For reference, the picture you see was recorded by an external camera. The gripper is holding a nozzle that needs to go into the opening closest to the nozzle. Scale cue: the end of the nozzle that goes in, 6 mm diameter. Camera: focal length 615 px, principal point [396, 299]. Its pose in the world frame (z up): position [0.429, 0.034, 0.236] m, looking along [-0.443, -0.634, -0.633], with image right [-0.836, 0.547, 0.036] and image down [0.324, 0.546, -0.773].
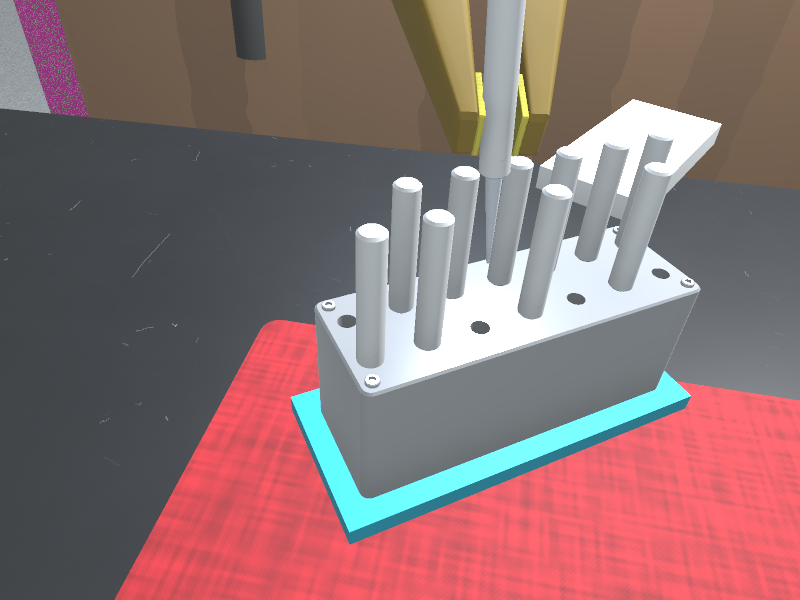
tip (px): [487, 262]
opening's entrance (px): [480, 327]
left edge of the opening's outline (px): [470, 325]
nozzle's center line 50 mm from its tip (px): [496, 141]
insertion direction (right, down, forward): [-0.04, 0.77, 0.63]
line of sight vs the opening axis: 49.0°
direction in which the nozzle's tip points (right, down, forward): [0.04, 0.74, 0.67]
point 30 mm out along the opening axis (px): [490, 266]
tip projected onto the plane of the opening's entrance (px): [479, 316]
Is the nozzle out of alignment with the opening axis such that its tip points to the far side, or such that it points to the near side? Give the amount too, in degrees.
far side, 3.5°
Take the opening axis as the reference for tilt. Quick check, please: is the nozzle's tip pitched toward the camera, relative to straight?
No
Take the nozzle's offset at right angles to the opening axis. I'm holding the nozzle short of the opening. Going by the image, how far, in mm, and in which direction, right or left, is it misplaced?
1 mm, left
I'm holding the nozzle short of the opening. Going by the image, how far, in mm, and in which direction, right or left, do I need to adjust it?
1 mm, right
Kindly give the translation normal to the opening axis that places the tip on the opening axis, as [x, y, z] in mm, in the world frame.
[3.8, 5.3, 0.0]
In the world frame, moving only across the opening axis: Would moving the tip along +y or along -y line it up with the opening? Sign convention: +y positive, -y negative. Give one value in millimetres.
5
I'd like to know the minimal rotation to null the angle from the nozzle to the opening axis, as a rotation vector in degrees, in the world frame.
[0, -5, 0]
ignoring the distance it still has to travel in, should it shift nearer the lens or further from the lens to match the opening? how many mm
nearer the lens, 6 mm
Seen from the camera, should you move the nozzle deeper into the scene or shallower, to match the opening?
Shallower
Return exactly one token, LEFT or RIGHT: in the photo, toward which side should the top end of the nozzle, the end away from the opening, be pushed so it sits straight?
RIGHT
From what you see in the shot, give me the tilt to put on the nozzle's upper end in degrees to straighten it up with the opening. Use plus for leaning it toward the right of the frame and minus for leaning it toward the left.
3.9°
